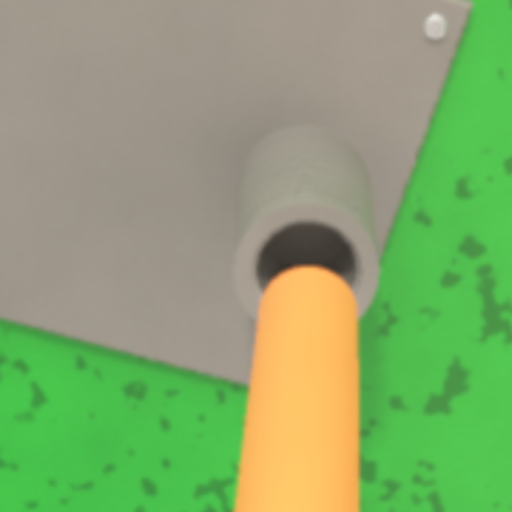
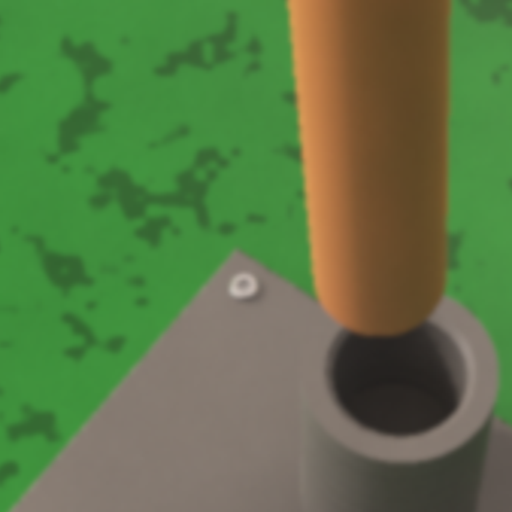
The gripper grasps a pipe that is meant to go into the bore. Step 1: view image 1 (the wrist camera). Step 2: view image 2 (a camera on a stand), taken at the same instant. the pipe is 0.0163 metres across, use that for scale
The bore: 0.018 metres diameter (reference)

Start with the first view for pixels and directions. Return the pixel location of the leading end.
(308, 314)
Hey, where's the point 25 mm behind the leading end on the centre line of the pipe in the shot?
(304, 382)
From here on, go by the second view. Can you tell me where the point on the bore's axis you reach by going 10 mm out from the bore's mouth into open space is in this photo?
(403, 335)
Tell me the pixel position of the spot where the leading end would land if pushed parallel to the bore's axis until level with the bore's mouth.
(374, 362)
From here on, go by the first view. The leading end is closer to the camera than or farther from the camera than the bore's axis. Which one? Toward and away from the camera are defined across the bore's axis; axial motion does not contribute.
Closer
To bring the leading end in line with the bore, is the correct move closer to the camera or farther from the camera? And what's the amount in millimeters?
4 mm farther
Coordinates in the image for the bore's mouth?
(306, 273)
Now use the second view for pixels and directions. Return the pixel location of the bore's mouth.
(400, 371)
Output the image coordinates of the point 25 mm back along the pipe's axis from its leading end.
(376, 172)
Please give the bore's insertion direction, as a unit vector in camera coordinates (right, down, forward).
[-0.02, 0.52, 0.86]
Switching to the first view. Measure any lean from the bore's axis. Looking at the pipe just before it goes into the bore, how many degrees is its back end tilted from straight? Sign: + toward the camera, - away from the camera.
+2.6°
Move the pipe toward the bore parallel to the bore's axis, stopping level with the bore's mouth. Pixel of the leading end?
(306, 254)
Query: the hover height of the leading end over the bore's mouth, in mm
23
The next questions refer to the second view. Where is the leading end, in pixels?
(380, 276)
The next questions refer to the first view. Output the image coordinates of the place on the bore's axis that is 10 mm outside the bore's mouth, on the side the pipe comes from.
(307, 298)
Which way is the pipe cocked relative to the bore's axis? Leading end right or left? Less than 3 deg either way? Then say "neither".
neither
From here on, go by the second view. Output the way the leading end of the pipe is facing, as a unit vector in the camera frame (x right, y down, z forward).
[0.03, 0.50, 0.87]
